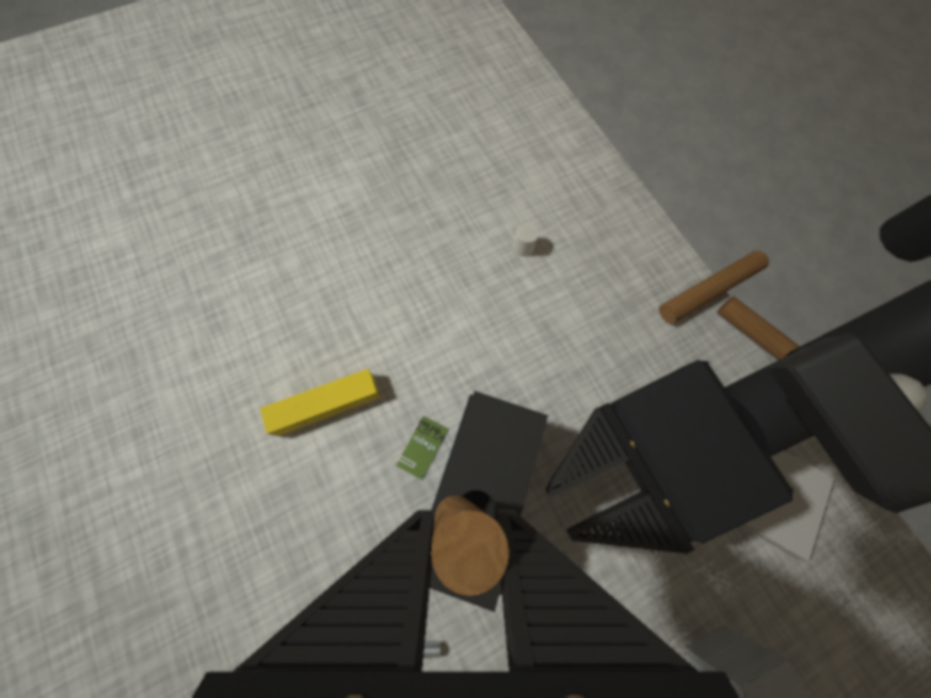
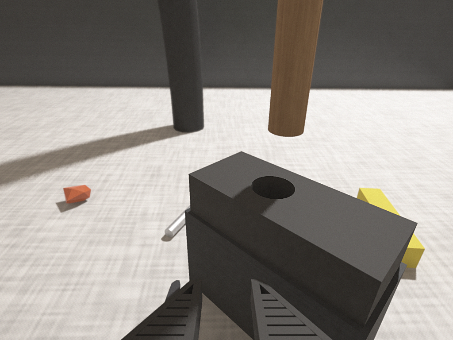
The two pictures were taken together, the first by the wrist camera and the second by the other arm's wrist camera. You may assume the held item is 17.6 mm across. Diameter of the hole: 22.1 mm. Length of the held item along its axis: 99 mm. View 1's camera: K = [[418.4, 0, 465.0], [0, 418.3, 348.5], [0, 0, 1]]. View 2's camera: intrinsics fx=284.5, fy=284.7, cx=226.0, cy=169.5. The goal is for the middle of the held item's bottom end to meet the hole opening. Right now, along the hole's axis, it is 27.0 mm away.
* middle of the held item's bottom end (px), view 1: [454, 516]
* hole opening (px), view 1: [476, 512]
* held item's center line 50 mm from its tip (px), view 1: [460, 528]
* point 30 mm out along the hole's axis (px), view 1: [479, 517]
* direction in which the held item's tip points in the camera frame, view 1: [-0.06, 0.30, 0.95]
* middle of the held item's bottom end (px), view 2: [285, 130]
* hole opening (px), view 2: [273, 186]
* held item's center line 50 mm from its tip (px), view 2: [298, 15]
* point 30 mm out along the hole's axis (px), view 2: [279, 131]
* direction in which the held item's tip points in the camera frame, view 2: [0.00, 0.87, 0.50]
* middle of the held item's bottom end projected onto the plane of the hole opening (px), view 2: [279, 177]
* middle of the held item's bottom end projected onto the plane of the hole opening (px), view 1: [454, 511]
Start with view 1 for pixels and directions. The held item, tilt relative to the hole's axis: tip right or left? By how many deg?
left, 2°
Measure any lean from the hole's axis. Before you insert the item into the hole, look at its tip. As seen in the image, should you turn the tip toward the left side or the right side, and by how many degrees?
The right side, 2 degrees
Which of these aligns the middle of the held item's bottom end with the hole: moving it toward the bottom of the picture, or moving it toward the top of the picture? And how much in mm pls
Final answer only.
0 mm
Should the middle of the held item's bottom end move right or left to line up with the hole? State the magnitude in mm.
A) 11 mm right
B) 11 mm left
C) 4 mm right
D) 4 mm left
A
